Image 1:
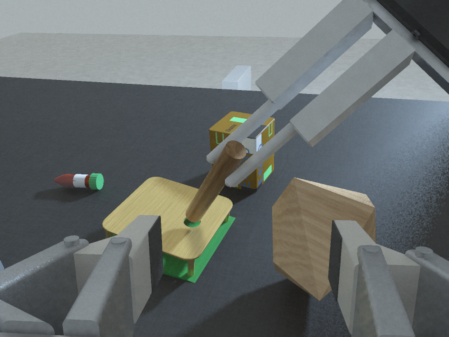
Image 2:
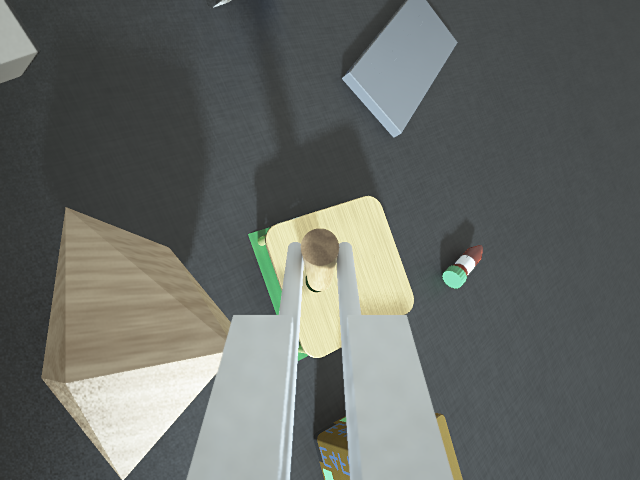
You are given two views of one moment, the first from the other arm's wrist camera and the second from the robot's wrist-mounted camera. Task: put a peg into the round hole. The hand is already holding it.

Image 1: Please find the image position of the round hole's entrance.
(192, 221)

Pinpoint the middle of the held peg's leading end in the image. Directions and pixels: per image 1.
(193, 214)

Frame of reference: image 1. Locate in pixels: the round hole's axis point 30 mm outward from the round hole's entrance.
(192, 189)

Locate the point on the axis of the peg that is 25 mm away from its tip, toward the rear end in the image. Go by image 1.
(204, 198)

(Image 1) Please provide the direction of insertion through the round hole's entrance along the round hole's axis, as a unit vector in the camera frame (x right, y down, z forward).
[-0.07, 0.83, 0.56]

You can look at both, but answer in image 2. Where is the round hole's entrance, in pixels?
(316, 280)

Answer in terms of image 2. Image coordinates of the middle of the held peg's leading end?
(319, 278)

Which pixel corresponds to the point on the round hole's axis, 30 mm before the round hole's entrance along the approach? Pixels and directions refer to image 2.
(344, 275)

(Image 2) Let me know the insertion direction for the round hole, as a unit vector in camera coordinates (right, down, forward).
[-0.45, 0.16, 0.88]

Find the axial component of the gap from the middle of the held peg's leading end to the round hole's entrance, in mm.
8.1 mm

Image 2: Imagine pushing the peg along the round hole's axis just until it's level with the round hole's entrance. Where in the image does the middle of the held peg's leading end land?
(313, 280)

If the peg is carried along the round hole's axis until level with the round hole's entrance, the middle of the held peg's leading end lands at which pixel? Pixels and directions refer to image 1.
(193, 222)

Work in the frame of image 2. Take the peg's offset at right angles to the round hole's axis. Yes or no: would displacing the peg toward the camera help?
No

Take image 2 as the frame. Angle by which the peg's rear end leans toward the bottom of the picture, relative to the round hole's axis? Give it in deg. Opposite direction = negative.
-7.1

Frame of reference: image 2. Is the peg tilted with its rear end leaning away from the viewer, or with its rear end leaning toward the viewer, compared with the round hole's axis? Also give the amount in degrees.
toward, 26.1°

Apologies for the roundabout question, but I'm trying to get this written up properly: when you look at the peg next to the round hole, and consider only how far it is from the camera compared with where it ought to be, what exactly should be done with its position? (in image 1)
Move it farther from the camera

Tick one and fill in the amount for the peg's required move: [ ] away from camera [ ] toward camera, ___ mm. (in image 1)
Away from camera, 1.4 mm
